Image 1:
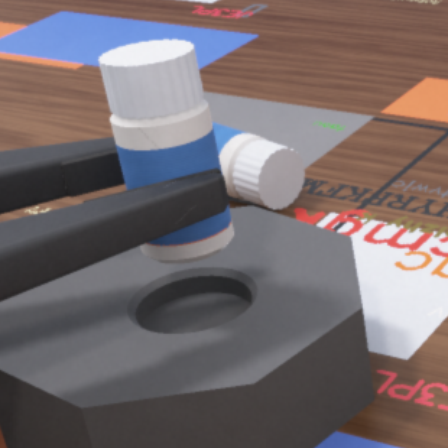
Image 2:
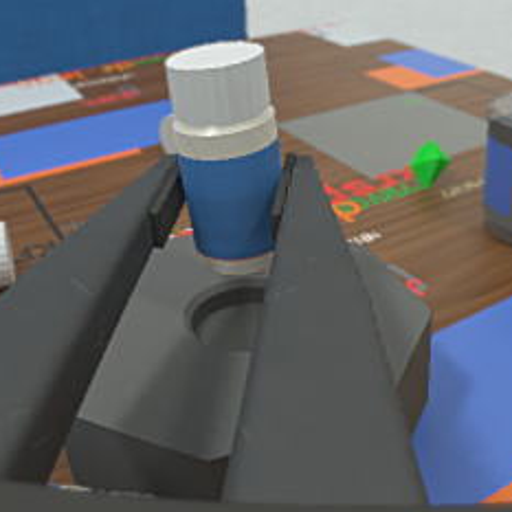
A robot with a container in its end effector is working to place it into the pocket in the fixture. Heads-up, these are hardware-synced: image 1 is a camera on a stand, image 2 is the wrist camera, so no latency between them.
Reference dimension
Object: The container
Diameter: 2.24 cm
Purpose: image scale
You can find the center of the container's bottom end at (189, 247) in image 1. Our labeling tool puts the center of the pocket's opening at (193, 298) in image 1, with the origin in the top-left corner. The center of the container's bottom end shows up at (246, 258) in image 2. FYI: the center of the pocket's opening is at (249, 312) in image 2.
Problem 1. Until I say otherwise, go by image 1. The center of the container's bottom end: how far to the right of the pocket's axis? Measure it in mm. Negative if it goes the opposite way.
1.7
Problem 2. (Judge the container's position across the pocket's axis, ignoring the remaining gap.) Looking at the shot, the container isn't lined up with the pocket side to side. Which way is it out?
Right
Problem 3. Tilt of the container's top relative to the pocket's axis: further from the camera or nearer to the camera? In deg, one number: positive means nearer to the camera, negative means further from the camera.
-5
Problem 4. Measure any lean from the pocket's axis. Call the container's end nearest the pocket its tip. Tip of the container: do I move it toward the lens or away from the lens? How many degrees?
Away from the lens, 5°
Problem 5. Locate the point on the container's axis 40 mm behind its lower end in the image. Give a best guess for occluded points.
(155, 91)
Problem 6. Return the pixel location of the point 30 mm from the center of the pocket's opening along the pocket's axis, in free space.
(170, 191)
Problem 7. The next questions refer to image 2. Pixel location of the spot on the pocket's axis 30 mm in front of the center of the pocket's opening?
(240, 200)
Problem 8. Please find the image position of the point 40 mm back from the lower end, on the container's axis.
(220, 95)
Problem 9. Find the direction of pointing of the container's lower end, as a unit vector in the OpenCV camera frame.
[0.08, 0.94, 0.33]
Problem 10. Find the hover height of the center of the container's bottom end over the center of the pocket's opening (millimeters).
14.2 mm
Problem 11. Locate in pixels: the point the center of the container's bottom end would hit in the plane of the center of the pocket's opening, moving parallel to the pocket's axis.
(250, 308)
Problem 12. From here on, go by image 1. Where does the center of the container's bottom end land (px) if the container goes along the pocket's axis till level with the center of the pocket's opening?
(199, 297)
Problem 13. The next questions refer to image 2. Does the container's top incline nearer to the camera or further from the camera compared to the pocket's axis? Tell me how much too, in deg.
Further, 1 deg
